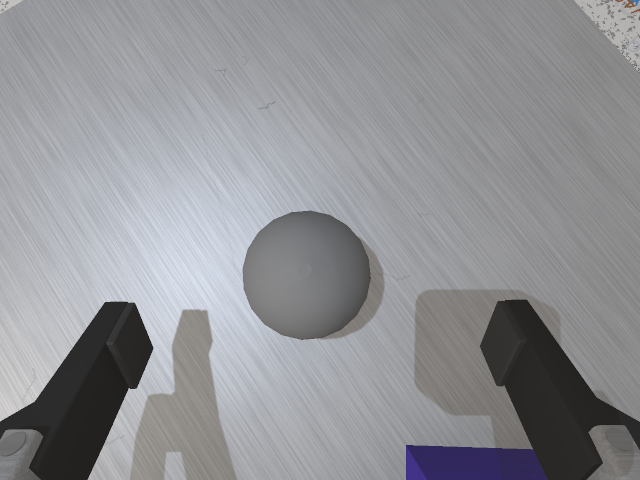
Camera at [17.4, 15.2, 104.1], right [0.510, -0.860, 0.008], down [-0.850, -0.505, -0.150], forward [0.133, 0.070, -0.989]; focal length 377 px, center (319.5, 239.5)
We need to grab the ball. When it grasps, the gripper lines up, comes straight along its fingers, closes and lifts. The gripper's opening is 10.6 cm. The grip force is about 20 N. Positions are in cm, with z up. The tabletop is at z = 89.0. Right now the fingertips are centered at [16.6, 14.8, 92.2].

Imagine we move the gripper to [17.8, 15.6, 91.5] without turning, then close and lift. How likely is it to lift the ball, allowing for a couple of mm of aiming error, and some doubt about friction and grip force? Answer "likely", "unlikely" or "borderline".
likely

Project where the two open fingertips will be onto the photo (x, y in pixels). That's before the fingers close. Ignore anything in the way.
[154, 281] and [472, 279]

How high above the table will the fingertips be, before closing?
2.5 cm

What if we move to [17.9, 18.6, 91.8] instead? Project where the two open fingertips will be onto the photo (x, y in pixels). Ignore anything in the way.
[77, 231] and [396, 230]
